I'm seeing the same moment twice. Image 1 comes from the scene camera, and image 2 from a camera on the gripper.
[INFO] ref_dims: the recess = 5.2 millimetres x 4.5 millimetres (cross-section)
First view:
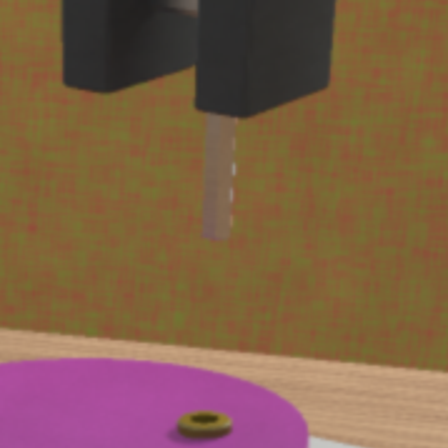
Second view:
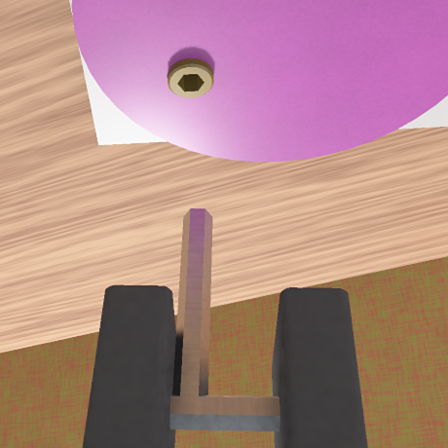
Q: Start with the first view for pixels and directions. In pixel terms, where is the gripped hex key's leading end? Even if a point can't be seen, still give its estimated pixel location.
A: (216, 235)

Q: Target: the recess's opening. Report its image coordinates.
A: (204, 418)

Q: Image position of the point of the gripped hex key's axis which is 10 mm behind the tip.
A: (219, 171)

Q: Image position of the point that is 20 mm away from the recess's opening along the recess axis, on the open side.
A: (205, 297)

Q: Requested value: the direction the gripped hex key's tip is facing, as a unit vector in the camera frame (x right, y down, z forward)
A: [0.01, 0.87, 0.50]

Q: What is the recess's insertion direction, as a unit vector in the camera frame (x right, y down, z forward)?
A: [0.03, 0.92, 0.40]

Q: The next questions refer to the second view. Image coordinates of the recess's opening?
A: (190, 82)

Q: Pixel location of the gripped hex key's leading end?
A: (198, 215)

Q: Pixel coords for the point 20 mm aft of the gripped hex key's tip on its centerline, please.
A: (193, 319)

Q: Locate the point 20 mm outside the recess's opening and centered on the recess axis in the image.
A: (196, 163)

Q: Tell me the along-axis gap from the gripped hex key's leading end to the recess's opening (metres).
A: 0.0291

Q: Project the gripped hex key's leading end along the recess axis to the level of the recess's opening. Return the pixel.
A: (190, 93)

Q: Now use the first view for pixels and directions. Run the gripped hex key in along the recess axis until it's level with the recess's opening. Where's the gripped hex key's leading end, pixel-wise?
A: (214, 414)

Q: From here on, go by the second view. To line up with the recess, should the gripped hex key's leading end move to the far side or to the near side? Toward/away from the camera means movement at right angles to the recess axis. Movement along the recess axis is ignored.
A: Near side

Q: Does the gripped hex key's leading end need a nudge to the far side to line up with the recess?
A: No

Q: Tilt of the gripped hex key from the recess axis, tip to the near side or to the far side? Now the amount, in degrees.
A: 4 degrees to the far side

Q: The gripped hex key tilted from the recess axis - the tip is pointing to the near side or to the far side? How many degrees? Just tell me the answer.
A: 4 degrees to the far side

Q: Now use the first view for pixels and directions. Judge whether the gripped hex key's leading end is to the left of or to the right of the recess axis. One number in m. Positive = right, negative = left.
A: 0.0016

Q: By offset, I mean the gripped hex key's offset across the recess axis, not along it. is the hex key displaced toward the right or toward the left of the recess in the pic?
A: toward the right
